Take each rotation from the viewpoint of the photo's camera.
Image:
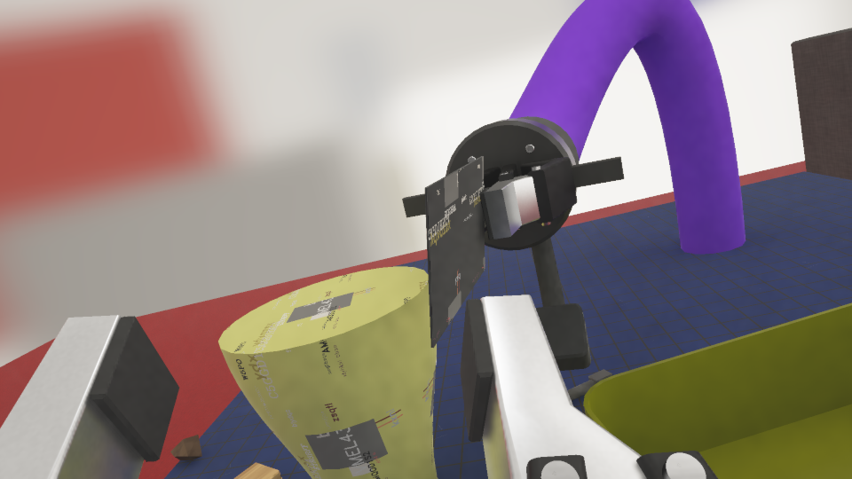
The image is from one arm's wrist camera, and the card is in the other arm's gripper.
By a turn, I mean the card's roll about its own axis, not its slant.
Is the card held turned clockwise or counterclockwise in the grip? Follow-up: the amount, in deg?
clockwise, 11 degrees
